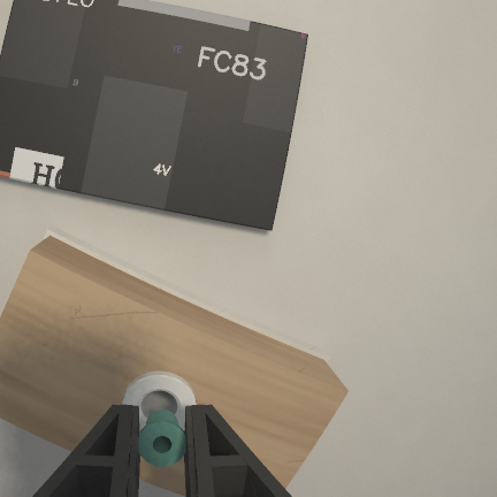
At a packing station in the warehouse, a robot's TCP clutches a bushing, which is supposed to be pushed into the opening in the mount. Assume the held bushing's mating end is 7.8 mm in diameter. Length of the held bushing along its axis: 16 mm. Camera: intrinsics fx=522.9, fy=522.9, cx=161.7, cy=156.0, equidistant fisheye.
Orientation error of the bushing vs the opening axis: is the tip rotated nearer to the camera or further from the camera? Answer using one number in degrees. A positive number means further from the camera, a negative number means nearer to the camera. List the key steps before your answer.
Tip at (162, 424)
10 mm back along its center line: (162, 436)
If it were straight, that would be at (162, 445)
The difference has a component of 8.6 px nearer to the camera
At about 3.63 px/mm, that's 8.6 / 3.63 = 2.4 mm
Its rear end leans asin(2.4 / 10) = 14° that way, so its tip points further from the camera
Answer: 14

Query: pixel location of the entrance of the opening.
(159, 408)

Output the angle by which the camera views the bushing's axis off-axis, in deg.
16

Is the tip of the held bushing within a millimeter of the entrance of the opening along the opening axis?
no

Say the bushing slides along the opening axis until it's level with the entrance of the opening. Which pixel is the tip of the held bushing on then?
(162, 406)

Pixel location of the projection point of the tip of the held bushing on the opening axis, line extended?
(159, 426)
